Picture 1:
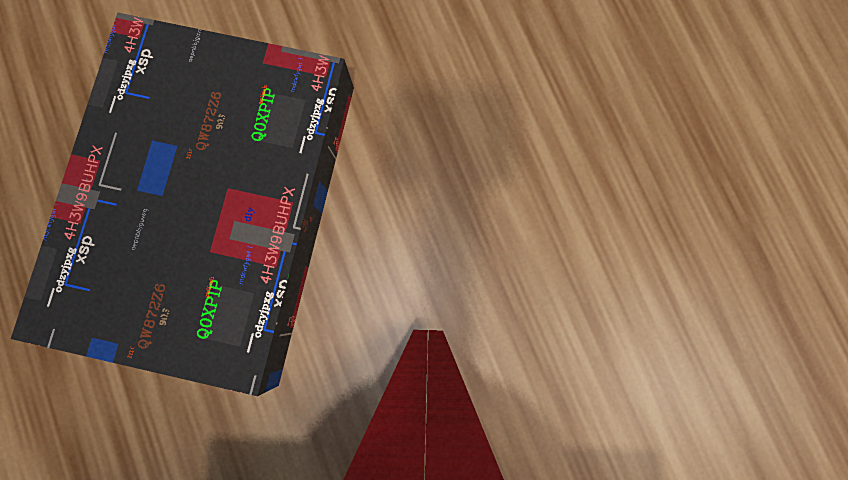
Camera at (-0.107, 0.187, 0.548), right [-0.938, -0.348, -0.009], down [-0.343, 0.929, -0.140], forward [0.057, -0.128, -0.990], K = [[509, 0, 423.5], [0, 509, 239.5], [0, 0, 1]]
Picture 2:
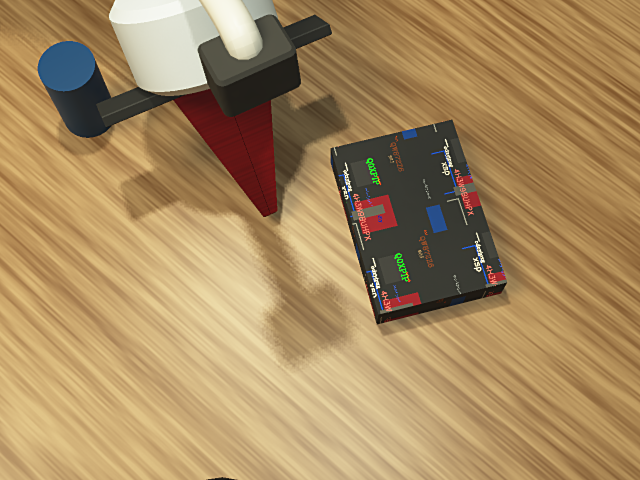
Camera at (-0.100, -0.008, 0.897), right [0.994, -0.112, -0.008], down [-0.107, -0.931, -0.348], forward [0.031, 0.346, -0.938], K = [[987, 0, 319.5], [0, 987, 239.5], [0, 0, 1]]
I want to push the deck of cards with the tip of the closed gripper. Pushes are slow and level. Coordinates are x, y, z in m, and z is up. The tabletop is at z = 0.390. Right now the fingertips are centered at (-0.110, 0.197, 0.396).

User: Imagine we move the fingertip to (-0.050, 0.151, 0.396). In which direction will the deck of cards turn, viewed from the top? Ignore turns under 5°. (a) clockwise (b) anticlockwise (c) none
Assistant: b

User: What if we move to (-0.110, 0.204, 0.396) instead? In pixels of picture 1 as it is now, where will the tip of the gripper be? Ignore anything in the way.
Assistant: (418, 370)

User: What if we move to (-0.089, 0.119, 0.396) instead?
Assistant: (451, 84)

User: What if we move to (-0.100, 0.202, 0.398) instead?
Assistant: (388, 351)
